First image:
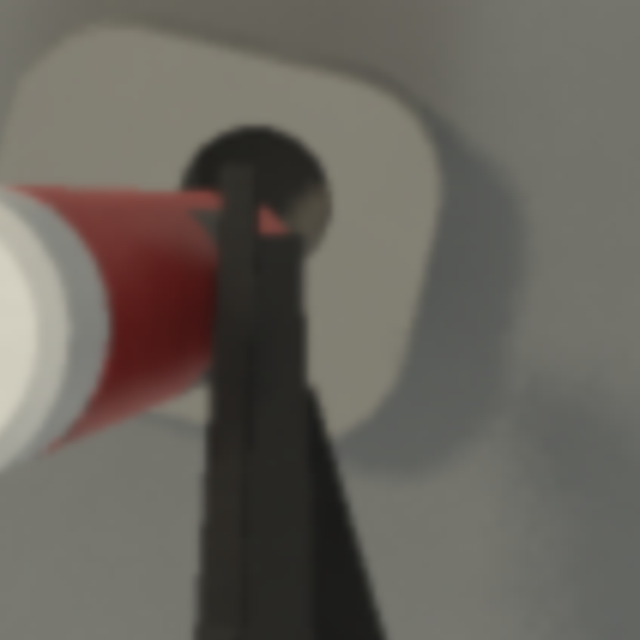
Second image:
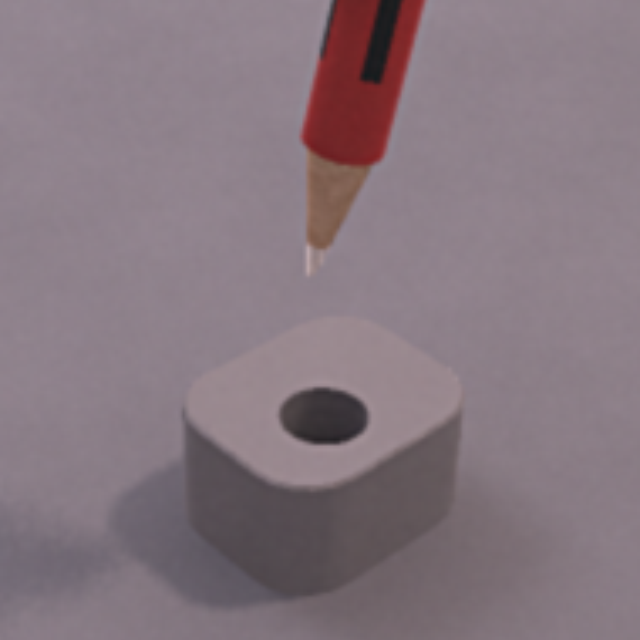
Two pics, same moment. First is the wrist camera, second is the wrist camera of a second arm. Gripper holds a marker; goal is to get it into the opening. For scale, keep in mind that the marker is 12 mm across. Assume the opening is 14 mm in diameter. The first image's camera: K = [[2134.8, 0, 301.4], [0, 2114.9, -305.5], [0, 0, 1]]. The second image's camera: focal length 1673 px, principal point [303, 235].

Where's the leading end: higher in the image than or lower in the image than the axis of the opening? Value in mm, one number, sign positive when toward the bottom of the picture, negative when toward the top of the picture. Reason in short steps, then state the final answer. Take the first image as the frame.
Leading end at [266, 273], opening at [254, 203]
Gap along the axis ≈ 27.0 mm
Pushed straight in, it lands at [281, 223]
Its miss has a component of 20.2 px toward the bottom of the picture
Scale that way ≈ 11.15 px/mm
Offset = 20.2 / 11.15 = 1.8 mm
Final answer: 1.8
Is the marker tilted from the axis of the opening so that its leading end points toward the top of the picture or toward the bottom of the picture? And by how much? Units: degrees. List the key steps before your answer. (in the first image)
Leading end at [266, 273]
50 mm back along its center line: [123, 299]
If it were straight, that would be at [221, 427]
The difference has a component of 124.3 px toward the top of the picture
At about 18.48 px/mm, that's 124.3 / 18.48 = 6.7 mm
Its back end leans asin(6.7 / 50) = 8° that way, so its leading end points toward the bottom of the picture
Final answer: Down, 8 deg
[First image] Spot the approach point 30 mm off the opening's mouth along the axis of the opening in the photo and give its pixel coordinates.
[232, 256]
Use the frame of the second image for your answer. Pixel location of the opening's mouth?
[323, 415]
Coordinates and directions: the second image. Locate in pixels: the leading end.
[310, 274]
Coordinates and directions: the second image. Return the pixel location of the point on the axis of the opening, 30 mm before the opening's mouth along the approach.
[331, 253]
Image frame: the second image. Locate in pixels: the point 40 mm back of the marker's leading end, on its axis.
[372, 25]
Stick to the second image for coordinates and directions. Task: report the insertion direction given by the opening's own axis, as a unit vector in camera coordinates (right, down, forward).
[-0.03, 0.84, 0.54]
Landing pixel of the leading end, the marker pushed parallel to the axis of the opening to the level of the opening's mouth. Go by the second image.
[305, 419]
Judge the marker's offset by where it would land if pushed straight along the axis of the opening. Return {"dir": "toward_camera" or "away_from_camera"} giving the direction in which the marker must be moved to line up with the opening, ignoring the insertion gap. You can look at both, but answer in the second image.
{"dir": "away_from_camera"}
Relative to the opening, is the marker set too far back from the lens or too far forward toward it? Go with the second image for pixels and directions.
Too far forward toward the lens, 1.1 mm.
